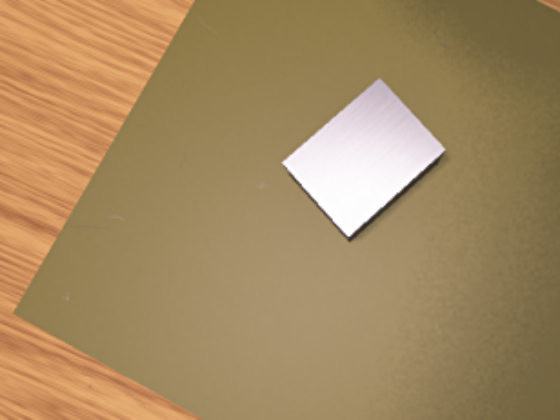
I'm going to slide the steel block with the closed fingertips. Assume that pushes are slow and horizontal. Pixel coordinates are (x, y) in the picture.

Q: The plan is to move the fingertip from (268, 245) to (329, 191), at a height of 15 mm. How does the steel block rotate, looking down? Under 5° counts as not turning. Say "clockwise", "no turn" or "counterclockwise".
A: no turn
